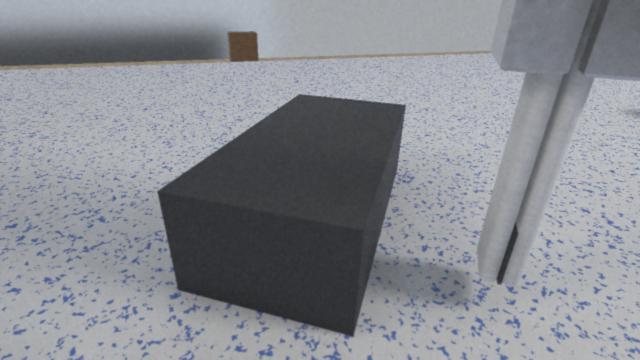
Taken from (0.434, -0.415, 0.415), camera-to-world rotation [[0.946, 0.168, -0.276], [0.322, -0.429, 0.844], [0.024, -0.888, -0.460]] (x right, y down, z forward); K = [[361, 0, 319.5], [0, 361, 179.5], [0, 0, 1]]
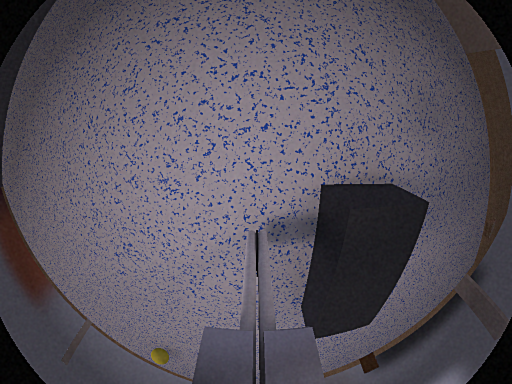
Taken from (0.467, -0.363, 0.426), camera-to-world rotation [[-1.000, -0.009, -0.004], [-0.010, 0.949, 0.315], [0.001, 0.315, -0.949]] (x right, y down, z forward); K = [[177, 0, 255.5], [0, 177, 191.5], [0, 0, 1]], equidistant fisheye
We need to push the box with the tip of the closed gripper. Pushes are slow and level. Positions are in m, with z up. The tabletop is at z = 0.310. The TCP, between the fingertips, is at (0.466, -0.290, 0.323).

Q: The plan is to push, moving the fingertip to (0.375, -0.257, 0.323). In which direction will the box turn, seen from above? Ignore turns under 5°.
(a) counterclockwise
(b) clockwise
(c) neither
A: c
